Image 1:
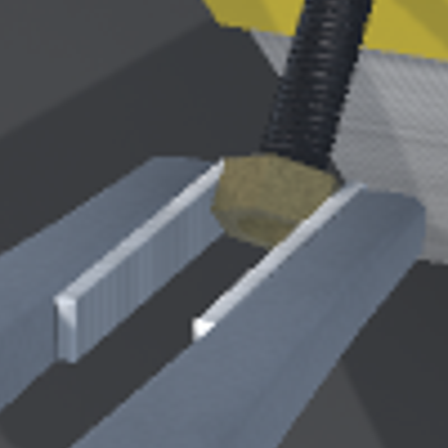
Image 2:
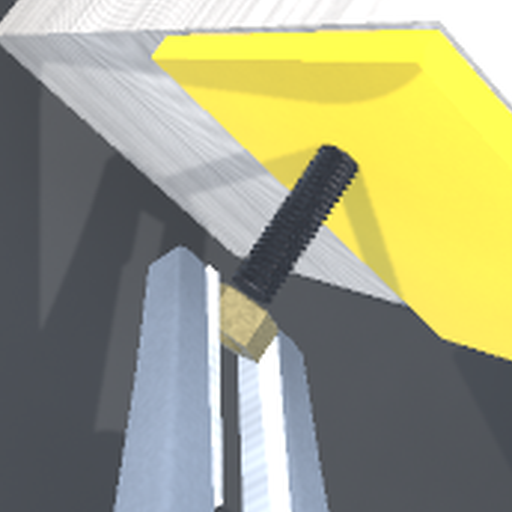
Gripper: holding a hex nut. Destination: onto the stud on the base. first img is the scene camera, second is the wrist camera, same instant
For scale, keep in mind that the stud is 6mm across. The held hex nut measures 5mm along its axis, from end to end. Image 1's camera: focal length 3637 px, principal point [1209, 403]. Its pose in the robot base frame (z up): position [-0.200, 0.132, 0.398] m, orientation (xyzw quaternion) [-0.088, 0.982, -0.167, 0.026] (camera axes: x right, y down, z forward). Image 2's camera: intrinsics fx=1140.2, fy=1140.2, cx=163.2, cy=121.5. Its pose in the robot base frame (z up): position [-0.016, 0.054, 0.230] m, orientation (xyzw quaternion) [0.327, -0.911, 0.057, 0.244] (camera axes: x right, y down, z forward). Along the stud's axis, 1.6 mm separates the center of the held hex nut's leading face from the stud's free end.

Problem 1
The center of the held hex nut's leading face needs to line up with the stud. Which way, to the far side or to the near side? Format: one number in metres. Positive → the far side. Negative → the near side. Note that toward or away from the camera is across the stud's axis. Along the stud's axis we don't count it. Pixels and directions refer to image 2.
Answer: 0.000

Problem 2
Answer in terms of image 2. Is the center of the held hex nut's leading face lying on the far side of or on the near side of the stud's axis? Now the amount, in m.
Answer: 0.000 m
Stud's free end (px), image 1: [293, 160]
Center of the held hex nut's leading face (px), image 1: [289, 177]
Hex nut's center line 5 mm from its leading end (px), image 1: [273, 231]
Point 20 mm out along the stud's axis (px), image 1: [230, 376]
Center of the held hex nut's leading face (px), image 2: [243, 302]
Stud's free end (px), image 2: [250, 291]
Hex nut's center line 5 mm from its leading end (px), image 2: [220, 336]
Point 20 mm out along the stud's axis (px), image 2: [158, 429]
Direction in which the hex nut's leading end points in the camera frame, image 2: [0.57, -0.78, 0.26]
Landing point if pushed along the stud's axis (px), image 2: [250, 291]
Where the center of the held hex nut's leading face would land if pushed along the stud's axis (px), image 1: [294, 160]
